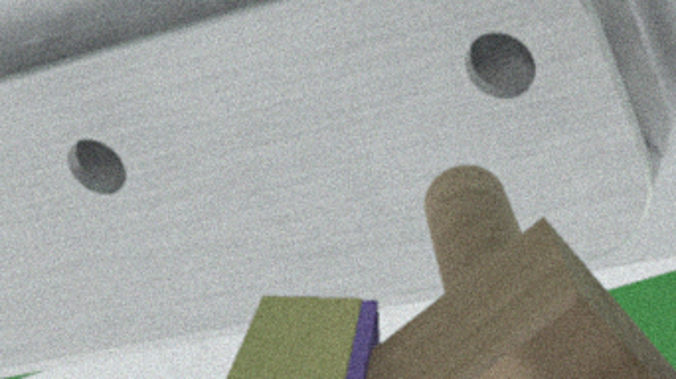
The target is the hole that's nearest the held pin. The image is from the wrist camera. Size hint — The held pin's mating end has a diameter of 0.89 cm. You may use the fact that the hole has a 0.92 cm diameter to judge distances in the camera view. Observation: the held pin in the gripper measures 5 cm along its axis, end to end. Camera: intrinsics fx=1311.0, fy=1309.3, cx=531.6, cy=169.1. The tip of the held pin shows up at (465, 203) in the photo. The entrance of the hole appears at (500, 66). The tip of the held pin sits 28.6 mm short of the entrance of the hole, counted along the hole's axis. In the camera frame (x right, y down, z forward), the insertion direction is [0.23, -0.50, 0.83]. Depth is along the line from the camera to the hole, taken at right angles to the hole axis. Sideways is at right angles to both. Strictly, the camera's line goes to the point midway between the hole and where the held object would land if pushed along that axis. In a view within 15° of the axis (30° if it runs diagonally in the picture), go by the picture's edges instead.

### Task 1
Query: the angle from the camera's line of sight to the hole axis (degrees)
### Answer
30
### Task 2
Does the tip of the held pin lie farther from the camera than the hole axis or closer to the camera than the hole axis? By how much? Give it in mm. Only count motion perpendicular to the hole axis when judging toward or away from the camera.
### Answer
0.1 mm farther
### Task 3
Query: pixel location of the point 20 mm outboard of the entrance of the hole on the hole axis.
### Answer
(454, 144)
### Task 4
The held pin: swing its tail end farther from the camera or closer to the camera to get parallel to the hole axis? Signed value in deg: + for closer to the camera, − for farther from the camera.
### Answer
-20
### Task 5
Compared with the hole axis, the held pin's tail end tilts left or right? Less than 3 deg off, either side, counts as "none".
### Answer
right
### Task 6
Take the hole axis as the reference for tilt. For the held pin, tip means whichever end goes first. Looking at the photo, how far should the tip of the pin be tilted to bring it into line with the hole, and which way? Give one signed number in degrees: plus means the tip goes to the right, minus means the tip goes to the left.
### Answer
16°
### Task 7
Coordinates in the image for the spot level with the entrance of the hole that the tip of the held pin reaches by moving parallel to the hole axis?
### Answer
(529, 83)
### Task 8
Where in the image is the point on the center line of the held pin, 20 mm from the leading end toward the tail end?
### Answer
(491, 284)
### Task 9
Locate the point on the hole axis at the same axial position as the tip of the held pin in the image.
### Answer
(431, 183)
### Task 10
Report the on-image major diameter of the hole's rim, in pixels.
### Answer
74
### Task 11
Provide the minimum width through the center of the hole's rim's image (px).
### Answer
63
